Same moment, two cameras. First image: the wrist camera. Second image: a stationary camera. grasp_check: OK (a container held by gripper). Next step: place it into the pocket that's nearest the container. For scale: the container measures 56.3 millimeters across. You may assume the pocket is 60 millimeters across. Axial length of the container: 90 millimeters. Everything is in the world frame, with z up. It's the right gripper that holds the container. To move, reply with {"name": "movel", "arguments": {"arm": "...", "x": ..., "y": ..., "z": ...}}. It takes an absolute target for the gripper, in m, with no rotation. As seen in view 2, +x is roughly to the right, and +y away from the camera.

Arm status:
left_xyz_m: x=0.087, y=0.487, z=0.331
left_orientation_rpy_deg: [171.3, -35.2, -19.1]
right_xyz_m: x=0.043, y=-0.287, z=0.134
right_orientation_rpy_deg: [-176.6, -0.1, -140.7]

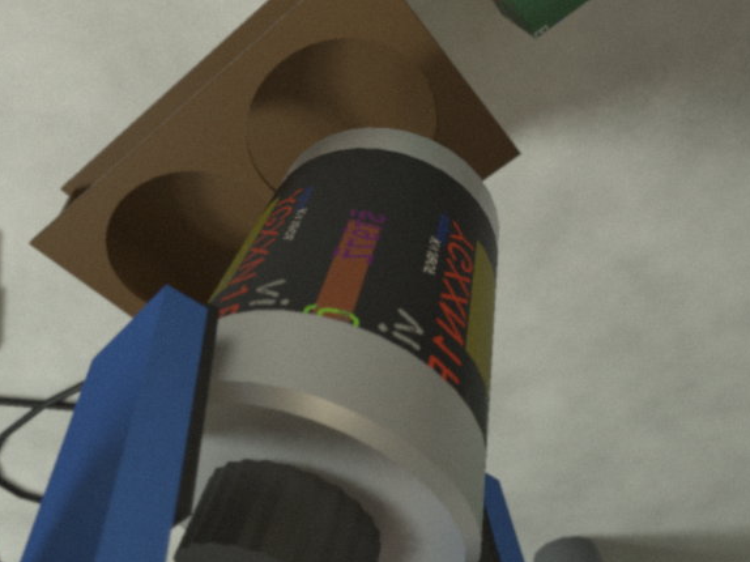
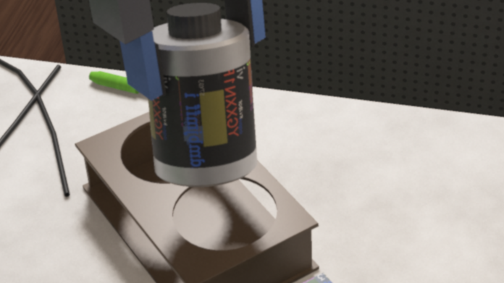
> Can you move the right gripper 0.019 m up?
{"name": "movel", "arguments": {"arm": "right", "x": 0.043, "y": -0.287, "z": 0.153}}
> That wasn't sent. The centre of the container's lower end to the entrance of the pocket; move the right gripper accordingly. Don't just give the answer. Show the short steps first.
Now at x=0.043, y=-0.287, z=0.134
Move by x=0.008, y=0.005, z=-0.040
x: 0.043 + 0.008 = 0.051
y: -0.287 + 0.005 = -0.282
z: 0.134 - 0.040 = 0.094
Answer: {"name": "movel", "arguments": {"arm": "right", "x": 0.051, "y": -0.282, "z": 0.094}}
